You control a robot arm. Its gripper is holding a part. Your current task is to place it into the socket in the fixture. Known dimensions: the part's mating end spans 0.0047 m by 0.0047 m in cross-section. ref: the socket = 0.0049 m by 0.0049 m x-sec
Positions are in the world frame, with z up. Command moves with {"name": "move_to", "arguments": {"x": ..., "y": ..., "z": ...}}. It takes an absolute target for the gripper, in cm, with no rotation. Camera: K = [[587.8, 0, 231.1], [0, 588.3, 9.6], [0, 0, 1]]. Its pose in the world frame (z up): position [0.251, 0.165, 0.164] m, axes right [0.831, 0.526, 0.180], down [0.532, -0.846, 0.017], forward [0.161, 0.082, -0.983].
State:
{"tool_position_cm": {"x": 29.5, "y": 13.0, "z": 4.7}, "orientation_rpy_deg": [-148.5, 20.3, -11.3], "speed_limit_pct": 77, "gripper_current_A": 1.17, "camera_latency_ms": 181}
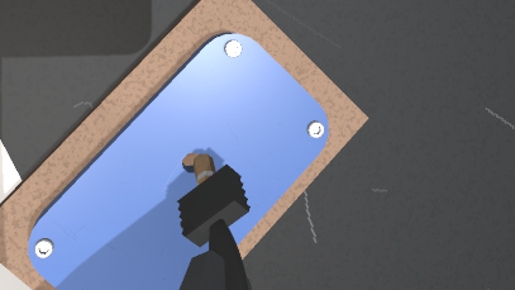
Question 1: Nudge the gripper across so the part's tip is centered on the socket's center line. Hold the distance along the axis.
{"name": "move_to", "arguments": {"x": 29.4, "y": 12.8, "z": 4.7}}

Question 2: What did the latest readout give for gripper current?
1.17 A
